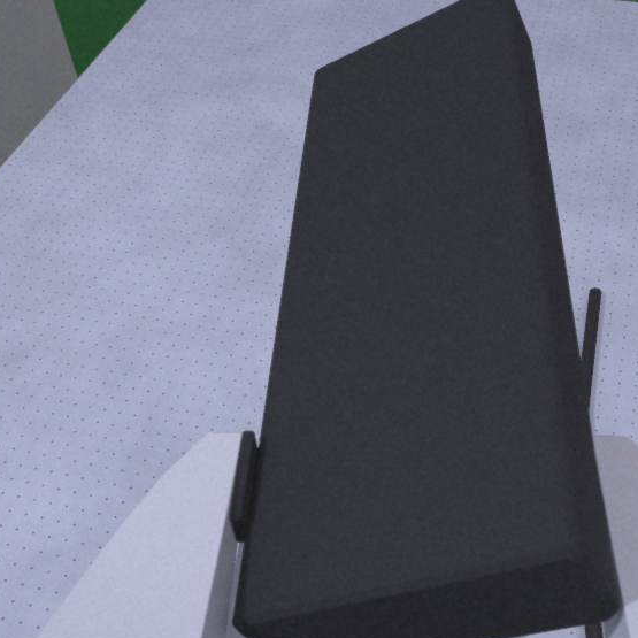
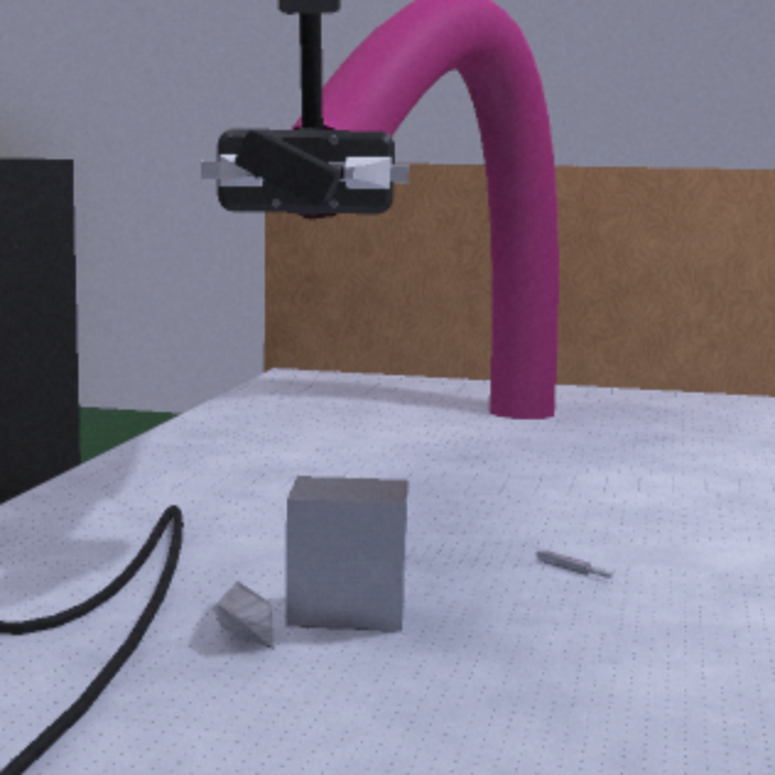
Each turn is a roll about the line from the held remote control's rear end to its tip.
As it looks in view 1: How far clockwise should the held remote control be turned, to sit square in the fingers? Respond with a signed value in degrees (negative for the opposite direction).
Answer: +25.5
